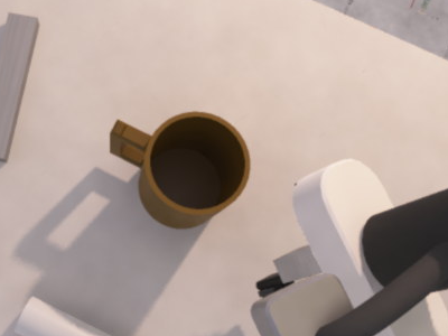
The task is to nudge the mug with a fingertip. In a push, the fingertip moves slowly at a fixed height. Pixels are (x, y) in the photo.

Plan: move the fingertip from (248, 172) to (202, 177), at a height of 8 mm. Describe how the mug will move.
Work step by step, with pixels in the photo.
In the photo, it goes mostly left.
The center of mass is at (179, 173). Projected to the push's height, it's at (174, 181).
The push's line passes through the center of mass.
Pushing left, through the center of mass, slides it with almost no turn.
Answer: It slides along with almost no turn.
